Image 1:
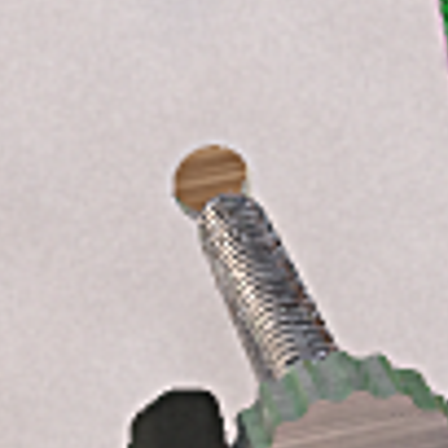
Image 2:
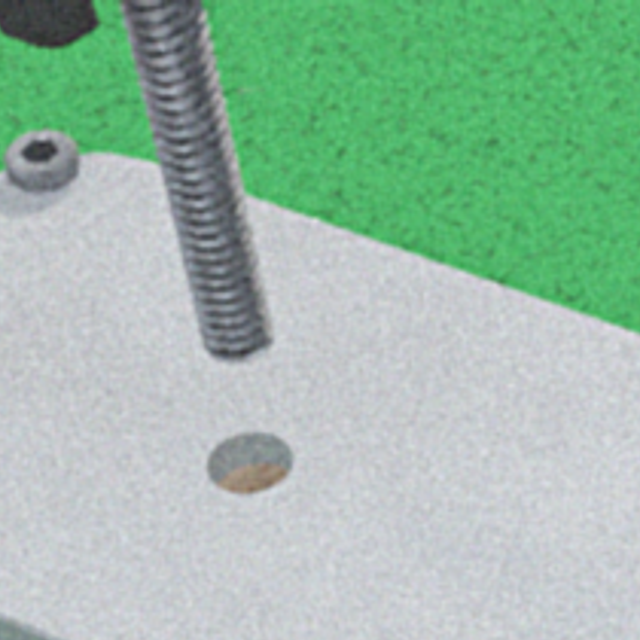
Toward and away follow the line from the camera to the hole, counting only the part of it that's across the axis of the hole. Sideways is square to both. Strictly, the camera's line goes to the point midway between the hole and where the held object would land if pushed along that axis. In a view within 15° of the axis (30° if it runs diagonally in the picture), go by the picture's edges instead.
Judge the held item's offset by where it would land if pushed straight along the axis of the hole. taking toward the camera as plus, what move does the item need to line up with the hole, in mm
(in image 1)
-1.3 mm
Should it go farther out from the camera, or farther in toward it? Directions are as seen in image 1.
Farther out from the camera, 1.3 mm.
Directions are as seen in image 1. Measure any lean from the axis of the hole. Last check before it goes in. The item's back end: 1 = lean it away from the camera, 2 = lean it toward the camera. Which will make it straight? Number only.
2
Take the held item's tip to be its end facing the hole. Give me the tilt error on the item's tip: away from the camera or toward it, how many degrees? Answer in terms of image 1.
Toward the camera, 2°
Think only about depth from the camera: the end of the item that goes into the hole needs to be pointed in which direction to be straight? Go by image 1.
Away from the camera
